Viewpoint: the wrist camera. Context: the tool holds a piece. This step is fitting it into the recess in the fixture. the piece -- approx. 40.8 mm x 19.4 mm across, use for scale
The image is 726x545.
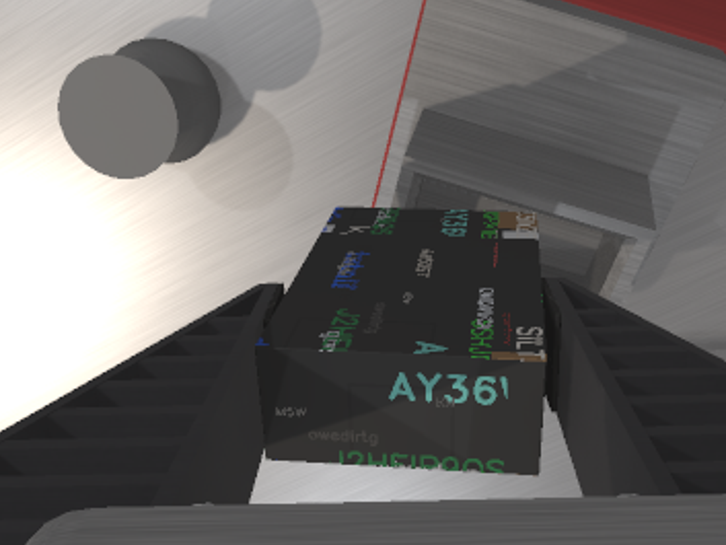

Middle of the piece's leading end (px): (435, 253)
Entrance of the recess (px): (506, 259)
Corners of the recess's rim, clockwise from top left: (420, 182), (625, 243), (585, 329), (395, 273)
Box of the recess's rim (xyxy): [395, 182, 625, 329]
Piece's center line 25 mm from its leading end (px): (423, 305)
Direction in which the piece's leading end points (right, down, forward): [0.11, -0.42, 0.90]
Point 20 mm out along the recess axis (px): (499, 310)
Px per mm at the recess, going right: 4.5
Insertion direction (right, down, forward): [0.16, -0.56, 0.82]
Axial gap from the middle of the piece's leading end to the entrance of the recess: 13 mm
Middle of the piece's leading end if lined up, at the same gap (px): (502, 290)
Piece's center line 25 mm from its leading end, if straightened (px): (416, 323)
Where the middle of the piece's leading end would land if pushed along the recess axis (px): (443, 223)

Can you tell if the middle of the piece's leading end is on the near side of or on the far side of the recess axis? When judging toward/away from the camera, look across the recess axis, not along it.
Near side

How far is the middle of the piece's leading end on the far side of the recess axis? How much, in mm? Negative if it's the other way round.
-6

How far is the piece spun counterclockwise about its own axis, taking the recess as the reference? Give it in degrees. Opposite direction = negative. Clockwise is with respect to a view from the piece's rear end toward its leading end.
16

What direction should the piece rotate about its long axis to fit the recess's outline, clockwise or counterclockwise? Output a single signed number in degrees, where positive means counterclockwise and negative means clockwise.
-16

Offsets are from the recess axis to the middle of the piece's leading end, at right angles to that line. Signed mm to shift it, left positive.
-15 mm

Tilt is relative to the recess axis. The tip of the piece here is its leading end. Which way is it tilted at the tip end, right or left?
left

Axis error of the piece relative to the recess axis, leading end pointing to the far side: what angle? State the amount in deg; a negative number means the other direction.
9

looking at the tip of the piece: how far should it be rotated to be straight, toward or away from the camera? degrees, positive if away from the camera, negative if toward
-9°
